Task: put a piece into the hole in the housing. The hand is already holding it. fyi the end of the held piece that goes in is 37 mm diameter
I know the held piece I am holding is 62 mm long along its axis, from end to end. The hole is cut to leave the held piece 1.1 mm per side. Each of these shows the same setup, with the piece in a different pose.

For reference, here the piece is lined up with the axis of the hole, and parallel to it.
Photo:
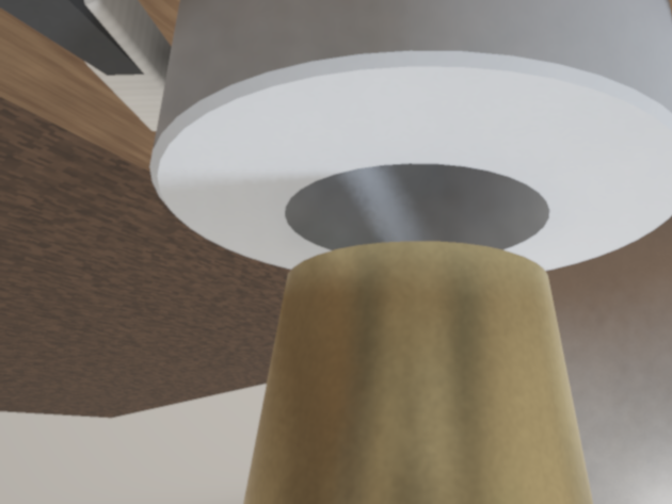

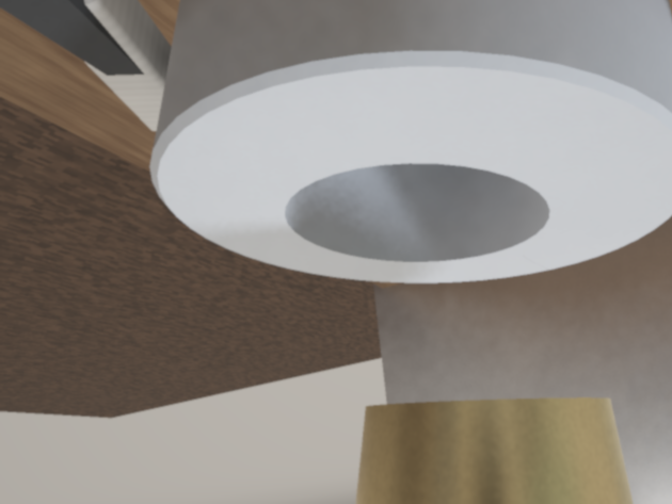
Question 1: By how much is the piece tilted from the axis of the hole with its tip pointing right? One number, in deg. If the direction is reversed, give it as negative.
-1.0

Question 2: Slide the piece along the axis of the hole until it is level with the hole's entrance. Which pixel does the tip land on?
(479, 251)

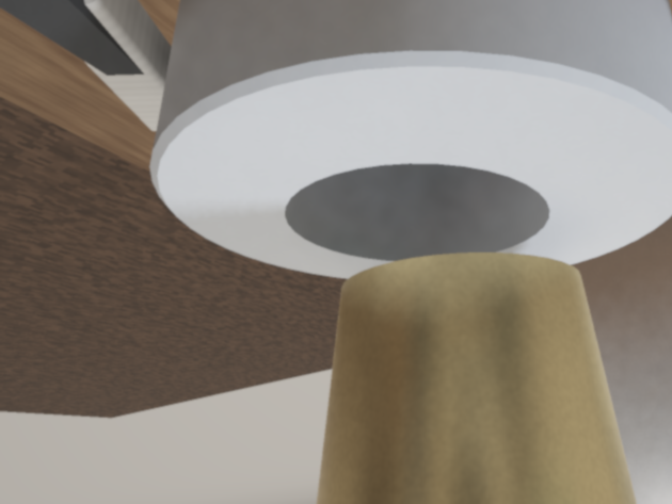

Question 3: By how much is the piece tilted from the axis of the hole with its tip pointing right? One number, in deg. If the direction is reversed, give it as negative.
-1.8

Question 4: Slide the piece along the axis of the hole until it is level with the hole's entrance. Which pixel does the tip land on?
(459, 240)

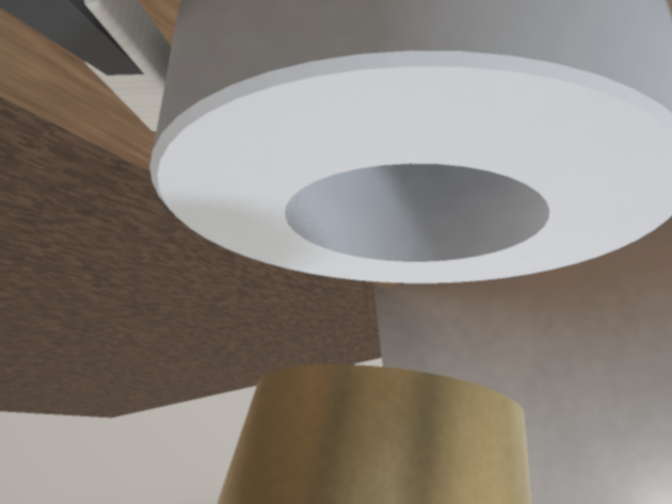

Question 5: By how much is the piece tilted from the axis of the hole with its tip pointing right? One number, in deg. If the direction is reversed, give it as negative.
6.2

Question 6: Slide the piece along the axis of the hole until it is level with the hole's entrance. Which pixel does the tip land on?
(392, 231)

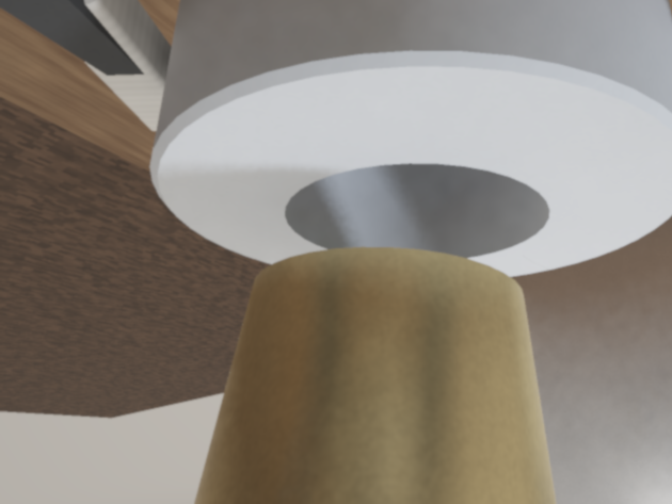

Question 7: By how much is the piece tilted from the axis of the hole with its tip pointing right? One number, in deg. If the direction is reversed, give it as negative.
2.0

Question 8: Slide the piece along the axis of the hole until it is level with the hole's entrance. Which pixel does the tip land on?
(390, 215)

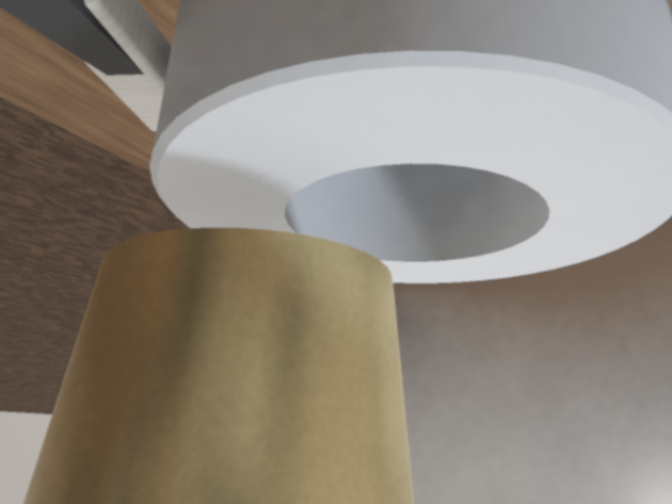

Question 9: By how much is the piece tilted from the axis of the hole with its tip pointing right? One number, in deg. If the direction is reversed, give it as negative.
-0.1

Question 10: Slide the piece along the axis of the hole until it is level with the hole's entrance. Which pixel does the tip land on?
(261, 204)

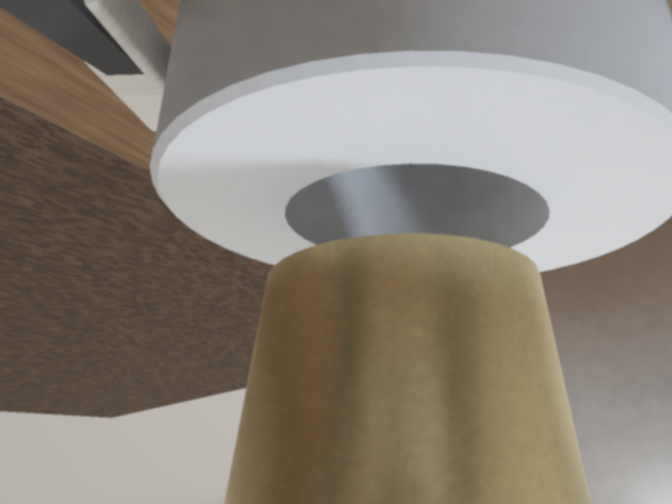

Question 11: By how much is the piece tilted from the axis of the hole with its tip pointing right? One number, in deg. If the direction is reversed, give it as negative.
-1.2

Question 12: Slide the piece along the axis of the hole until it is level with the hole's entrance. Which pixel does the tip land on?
(404, 212)

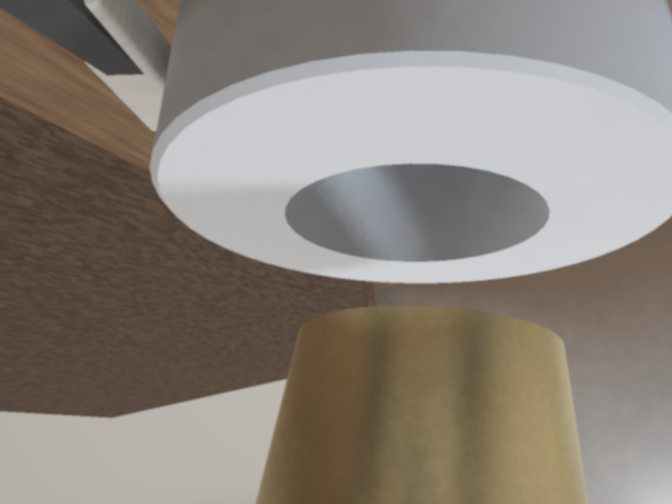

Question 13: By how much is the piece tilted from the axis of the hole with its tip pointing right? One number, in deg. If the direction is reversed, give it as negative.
3.4

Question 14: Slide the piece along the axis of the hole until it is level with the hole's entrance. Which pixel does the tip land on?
(429, 225)
